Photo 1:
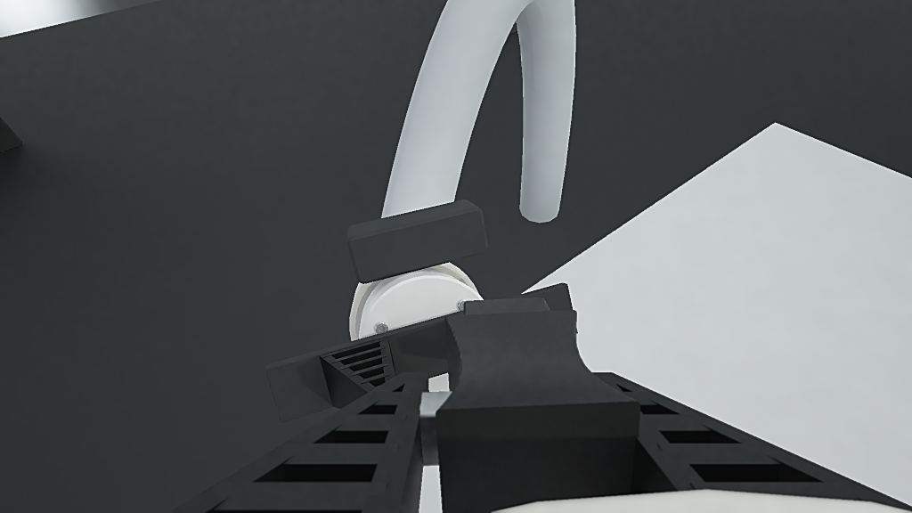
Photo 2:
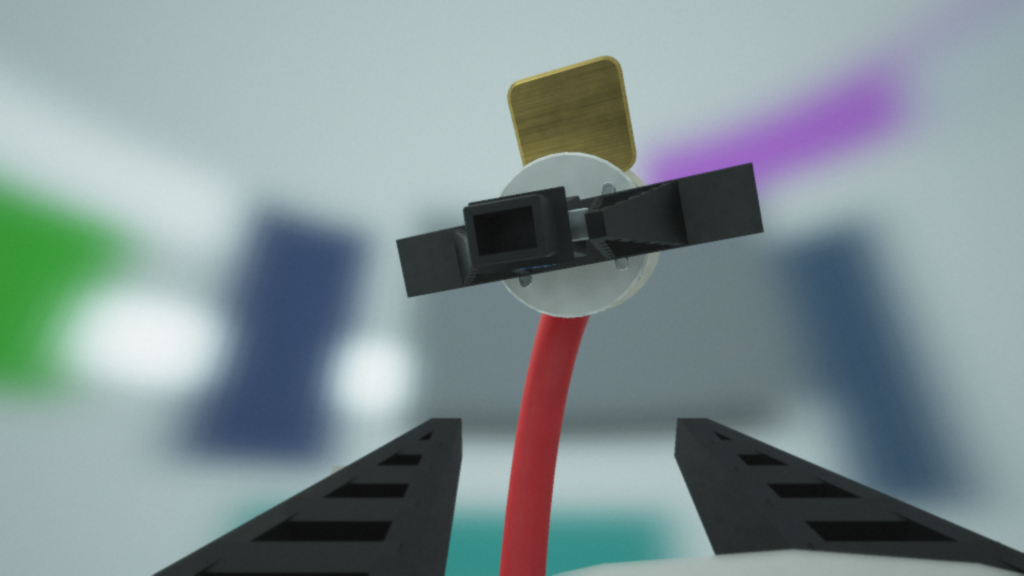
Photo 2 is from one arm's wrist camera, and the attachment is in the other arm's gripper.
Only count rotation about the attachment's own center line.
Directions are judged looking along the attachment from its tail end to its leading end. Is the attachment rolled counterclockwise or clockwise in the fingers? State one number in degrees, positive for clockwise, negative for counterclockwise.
-3
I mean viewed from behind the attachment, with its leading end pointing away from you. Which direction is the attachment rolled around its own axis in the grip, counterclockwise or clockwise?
counterclockwise
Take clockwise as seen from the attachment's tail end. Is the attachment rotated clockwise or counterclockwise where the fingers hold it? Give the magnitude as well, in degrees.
counterclockwise, 3 degrees
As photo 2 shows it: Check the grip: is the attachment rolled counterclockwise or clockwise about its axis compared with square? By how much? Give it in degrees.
clockwise, 3 degrees
